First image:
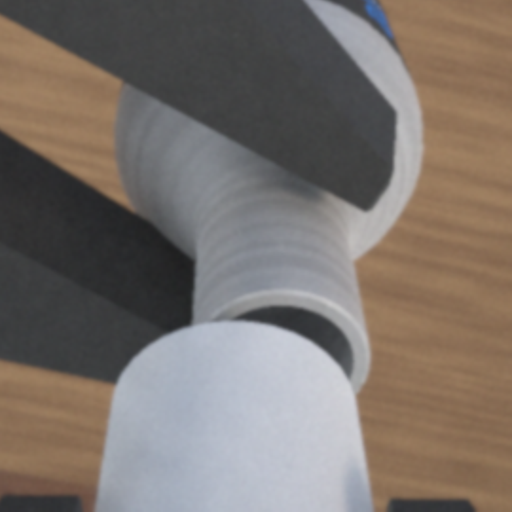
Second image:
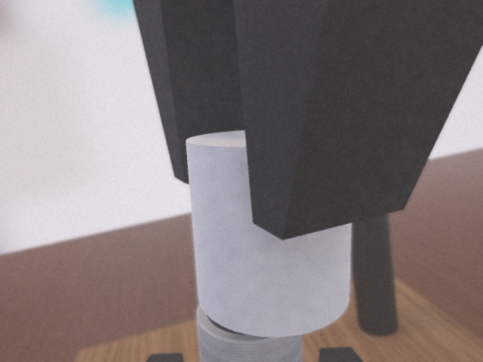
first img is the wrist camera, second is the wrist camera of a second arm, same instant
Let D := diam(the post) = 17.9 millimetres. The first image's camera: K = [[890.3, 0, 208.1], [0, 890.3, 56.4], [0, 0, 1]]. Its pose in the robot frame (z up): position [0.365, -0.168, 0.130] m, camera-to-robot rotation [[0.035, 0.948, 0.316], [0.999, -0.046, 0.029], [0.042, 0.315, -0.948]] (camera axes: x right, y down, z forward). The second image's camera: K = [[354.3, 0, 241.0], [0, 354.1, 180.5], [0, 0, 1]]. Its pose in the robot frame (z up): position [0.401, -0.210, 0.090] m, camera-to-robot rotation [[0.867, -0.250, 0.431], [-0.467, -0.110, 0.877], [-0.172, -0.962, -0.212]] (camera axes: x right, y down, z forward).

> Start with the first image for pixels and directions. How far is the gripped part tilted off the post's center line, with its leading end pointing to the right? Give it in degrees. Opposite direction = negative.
-0.4
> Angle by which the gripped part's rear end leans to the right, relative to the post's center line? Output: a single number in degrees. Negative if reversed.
+0.4
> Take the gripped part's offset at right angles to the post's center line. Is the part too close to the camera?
No.
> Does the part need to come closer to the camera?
Yes.
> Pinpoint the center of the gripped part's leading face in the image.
x=233, y=414
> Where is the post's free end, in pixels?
x=280, y=363
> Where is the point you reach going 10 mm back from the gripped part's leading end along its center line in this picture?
x=233, y=506
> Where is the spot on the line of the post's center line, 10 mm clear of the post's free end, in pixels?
x=284, y=444
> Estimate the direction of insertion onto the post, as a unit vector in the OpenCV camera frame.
[0.03, -0.42, 0.91]
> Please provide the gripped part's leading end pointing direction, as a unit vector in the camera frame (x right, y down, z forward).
[0.02, -0.42, 0.91]
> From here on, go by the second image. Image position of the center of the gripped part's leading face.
x=272, y=290
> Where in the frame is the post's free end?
x=249, y=306
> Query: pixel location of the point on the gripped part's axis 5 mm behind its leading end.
x=271, y=261
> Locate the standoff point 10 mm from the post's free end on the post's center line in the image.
x=247, y=252
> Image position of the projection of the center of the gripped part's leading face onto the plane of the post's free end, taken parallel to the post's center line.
x=272, y=317
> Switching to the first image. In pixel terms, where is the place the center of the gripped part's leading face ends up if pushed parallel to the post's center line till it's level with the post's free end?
x=233, y=376
